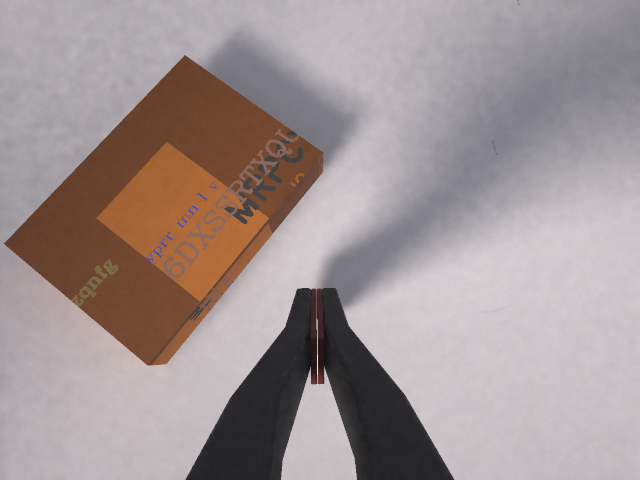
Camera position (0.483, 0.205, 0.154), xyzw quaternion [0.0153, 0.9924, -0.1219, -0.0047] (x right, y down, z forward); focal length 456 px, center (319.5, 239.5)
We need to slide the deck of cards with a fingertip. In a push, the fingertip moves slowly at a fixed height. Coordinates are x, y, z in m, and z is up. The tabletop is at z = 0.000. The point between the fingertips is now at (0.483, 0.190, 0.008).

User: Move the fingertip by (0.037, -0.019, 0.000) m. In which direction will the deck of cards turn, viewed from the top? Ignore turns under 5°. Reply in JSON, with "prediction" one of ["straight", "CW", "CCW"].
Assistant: {"prediction": "CW"}

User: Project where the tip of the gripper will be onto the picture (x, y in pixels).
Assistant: (202, 252)

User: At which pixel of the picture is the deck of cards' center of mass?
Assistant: (175, 205)

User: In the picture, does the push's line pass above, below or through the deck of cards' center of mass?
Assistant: Below it

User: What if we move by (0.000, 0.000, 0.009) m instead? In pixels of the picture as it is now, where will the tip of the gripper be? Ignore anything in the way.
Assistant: (316, 304)
